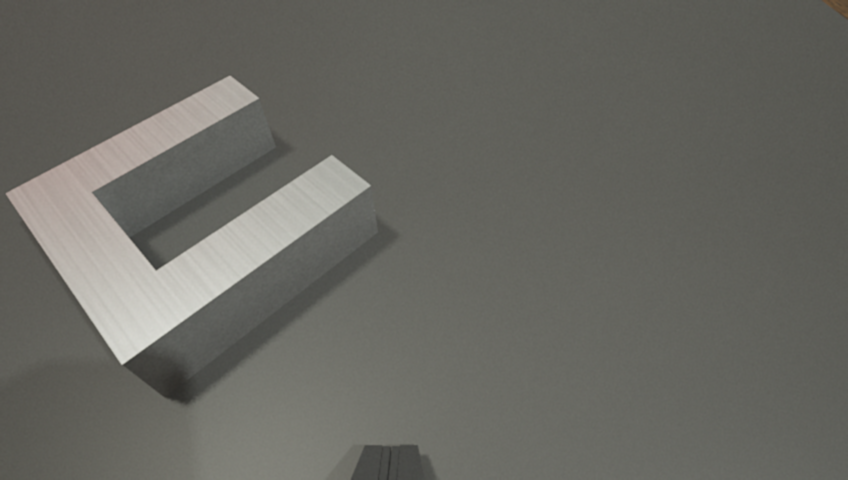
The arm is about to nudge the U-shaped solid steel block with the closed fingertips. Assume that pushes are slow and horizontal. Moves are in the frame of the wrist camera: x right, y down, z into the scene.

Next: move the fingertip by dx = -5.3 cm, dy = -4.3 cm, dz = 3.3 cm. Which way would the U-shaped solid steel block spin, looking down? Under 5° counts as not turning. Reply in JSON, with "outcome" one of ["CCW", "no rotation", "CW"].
{"outcome": "no rotation"}

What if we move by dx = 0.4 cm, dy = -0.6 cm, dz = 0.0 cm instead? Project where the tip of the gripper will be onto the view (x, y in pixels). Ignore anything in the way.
[411, 428]
